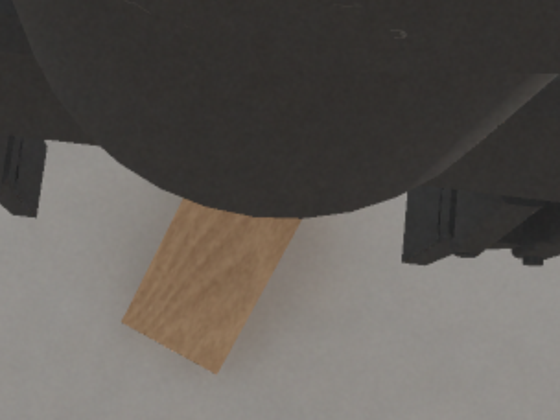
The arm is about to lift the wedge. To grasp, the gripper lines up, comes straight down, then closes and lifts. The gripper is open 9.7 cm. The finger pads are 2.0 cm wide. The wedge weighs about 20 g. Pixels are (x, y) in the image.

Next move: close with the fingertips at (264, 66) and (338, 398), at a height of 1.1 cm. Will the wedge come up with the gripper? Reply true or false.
false
